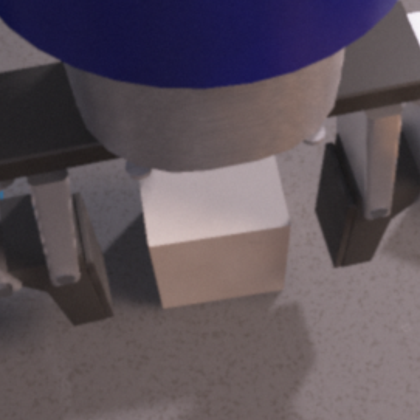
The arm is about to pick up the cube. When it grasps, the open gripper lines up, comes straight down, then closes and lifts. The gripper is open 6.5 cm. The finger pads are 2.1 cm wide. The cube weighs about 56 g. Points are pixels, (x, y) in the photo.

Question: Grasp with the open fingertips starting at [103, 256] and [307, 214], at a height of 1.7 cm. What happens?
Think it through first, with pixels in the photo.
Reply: Way in: clear.
The fingers overlap it by 2.2 cm from their tips.
Width at the pads: 4.0 cm
Once gripped, the pads press on it head-on.
Weight: about 56 g
Center of mass: [211, 214], 0.5 cm horizontally from the middle of where it's gripped
The pads can hold that.
Answer: It's held firmly, and lifts cleanly.
